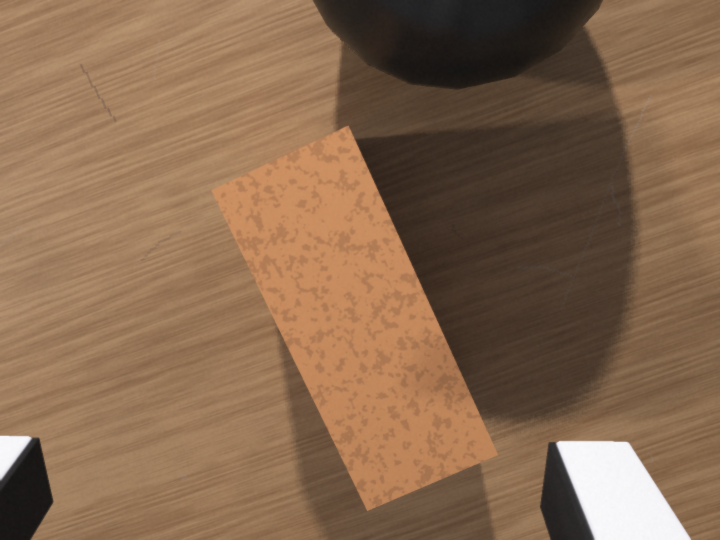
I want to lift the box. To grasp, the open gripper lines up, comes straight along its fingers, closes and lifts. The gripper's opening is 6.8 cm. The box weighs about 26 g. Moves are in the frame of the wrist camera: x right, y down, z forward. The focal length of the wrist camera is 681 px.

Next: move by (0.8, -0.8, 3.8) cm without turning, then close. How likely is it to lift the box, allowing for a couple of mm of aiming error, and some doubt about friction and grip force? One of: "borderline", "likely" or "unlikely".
unlikely

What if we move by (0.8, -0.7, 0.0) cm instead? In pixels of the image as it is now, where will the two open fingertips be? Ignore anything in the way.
(101, 420) and (598, 424)

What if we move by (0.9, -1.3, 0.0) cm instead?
(115, 378) and (612, 382)
